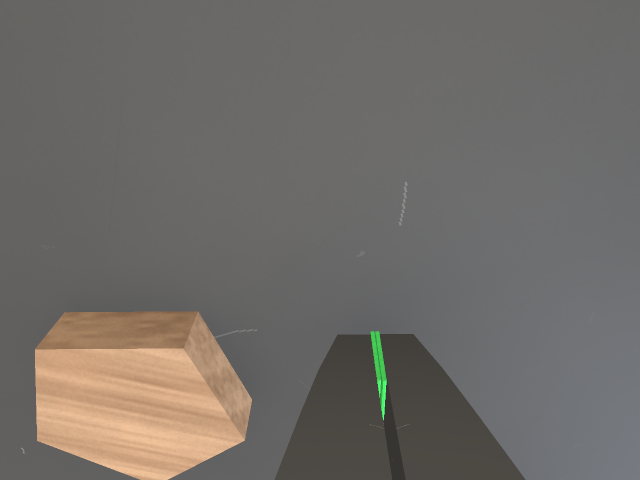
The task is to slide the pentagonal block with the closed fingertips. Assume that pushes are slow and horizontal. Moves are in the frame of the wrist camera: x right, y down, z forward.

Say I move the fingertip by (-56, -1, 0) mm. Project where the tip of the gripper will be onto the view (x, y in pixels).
(141, 345)

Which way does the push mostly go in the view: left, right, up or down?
left

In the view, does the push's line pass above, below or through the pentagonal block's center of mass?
Above it

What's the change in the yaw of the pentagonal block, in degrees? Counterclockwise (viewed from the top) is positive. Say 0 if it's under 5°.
35

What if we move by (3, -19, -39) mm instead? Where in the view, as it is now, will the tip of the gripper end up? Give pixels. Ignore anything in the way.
(422, 287)

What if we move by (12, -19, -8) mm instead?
(430, 273)
